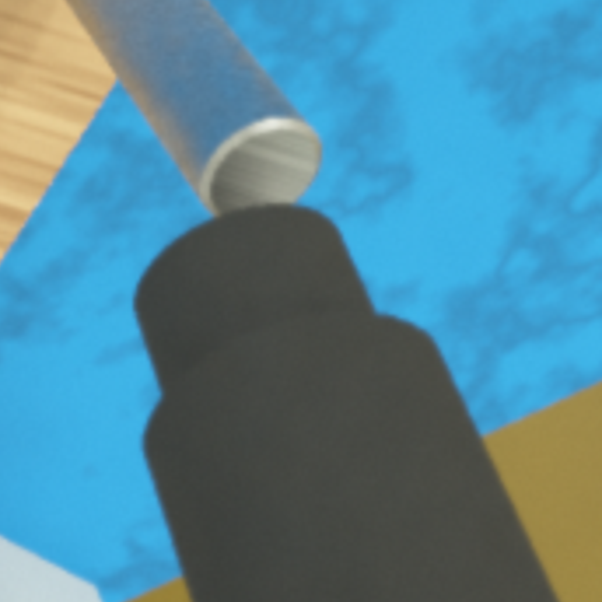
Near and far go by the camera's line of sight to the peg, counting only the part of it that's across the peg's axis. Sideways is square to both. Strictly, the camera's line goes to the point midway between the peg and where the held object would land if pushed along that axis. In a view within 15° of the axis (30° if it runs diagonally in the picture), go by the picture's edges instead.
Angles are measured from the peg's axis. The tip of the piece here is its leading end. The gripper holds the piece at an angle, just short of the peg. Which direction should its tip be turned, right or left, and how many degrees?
Left, 8.0 degrees
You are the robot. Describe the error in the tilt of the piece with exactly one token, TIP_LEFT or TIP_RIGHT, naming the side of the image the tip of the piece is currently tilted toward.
TIP_RIGHT
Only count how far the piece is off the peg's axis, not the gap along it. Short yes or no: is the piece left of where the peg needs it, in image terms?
Yes
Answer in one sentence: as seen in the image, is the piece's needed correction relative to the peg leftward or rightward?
Its needed correction is rightward.
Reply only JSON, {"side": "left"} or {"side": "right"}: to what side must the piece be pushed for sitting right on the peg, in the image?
{"side": "right"}
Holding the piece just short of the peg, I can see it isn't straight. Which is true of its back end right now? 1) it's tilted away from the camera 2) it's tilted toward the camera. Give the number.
1
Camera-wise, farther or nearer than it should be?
Farther
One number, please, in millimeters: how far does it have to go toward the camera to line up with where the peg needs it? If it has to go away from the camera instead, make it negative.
+2.0 mm
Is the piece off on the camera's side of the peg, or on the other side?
the other side
